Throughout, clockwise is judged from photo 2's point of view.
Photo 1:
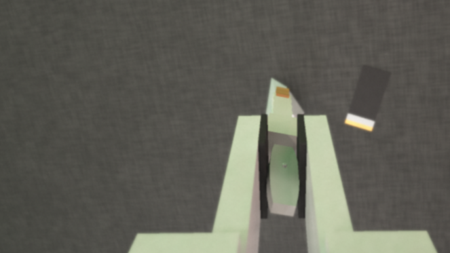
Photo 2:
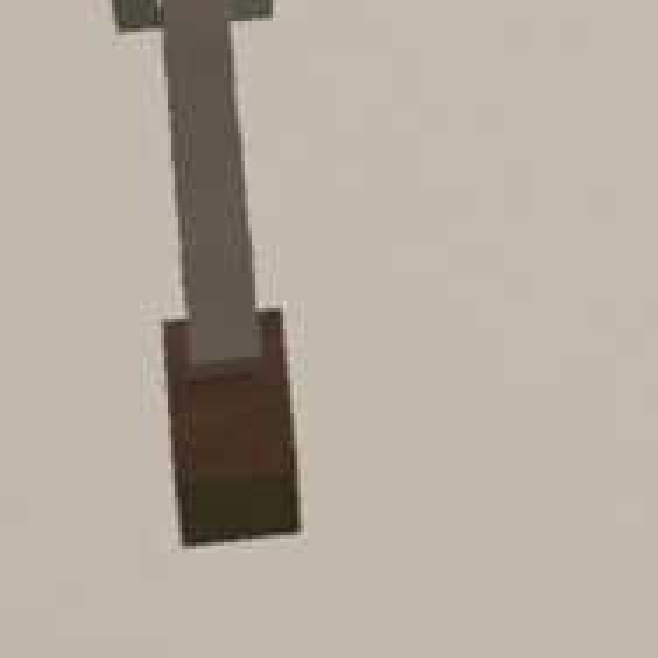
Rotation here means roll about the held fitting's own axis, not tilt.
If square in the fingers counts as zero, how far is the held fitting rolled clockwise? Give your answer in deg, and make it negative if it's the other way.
-12.1
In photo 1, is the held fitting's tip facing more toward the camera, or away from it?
away
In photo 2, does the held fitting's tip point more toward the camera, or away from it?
toward
